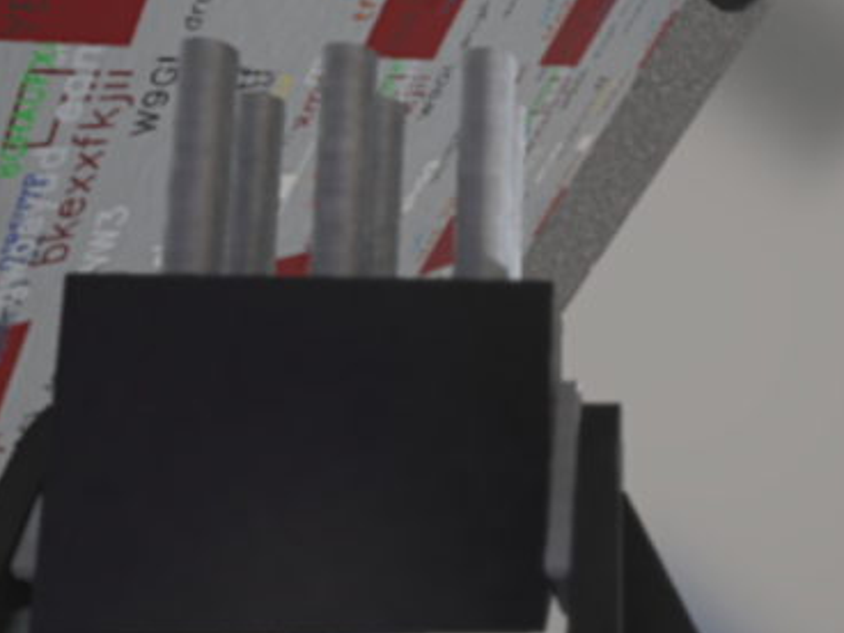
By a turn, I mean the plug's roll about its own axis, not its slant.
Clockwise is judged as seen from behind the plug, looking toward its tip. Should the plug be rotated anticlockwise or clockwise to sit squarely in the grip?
anticlockwise
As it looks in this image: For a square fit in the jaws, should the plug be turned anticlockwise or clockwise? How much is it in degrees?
4° anticlockwise
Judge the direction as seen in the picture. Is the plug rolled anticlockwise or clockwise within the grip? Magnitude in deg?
4° clockwise
